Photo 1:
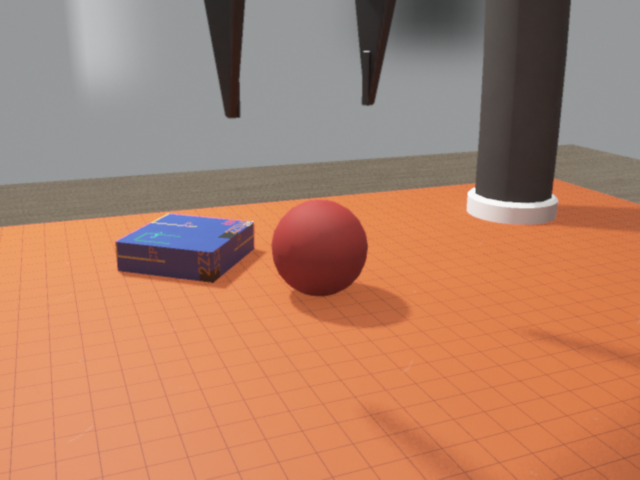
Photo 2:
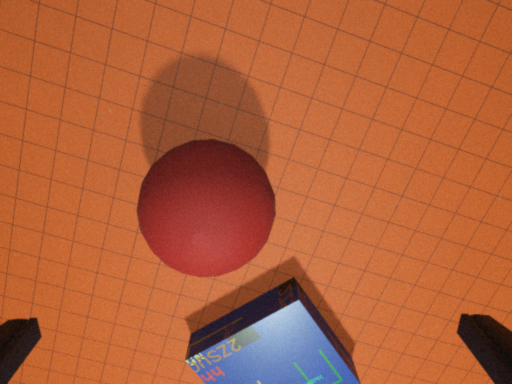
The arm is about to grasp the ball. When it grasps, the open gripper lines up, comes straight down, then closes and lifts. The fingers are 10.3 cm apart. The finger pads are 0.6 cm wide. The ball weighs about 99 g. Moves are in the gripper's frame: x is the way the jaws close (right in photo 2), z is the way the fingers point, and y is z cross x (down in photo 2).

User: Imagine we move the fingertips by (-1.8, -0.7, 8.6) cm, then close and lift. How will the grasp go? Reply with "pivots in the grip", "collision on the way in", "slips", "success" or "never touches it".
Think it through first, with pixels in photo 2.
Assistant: Open fingertips: (97, 183) and (324, 182)
Their height above the table: 4.6 cm
Way in: clear.
The fingers overlap it by 1.8 cm from their tips.
They meet a corner or a slope.
That's too steep for friction to hold.
Answer: slips

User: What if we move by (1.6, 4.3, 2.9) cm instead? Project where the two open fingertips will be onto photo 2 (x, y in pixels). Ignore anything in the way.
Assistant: (151, 368) and (436, 365)

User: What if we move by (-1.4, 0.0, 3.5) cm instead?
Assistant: (54, 254) and (362, 252)

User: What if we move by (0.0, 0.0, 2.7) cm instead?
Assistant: (85, 267) and (413, 265)

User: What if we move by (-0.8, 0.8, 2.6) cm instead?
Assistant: (63, 288) and (385, 286)

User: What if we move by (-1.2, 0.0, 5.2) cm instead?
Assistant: (80, 231) and (353, 230)

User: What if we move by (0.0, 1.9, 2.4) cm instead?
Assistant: (90, 322) and (408, 319)
